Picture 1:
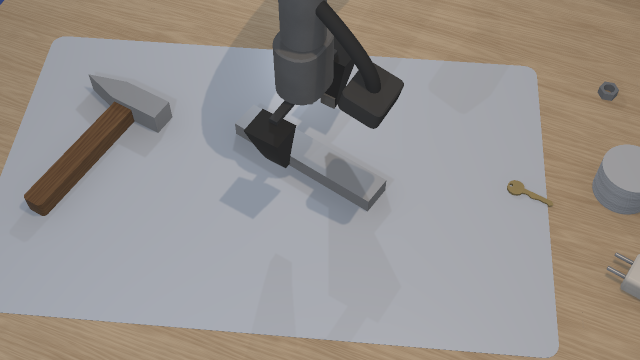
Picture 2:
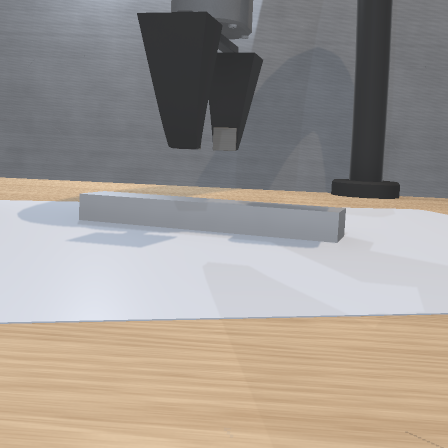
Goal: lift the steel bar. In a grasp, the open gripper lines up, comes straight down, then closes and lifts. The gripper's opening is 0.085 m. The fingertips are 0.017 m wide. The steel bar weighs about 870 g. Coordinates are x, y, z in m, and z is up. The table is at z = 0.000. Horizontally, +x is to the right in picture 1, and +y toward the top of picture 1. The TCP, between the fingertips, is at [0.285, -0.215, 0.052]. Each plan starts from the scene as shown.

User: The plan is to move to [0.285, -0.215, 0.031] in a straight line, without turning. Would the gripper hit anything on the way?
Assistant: No

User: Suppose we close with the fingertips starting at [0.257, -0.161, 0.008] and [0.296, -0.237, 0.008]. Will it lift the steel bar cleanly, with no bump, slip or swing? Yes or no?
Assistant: No

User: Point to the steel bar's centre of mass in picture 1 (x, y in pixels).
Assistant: [308, 156]

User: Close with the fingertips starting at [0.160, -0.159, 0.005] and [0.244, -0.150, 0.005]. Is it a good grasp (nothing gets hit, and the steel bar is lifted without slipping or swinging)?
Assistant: No.

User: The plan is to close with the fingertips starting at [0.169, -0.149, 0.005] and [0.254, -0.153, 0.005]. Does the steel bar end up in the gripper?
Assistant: No

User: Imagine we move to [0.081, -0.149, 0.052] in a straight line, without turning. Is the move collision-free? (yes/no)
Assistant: yes

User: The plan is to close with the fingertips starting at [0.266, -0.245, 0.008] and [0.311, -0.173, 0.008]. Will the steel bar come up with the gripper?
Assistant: Yes

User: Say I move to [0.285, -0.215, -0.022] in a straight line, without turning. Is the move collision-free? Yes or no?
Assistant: No

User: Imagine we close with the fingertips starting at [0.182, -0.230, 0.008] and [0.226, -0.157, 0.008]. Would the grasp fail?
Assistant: Yes.

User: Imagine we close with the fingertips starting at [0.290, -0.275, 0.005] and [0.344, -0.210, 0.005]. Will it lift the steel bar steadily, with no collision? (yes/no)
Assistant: no
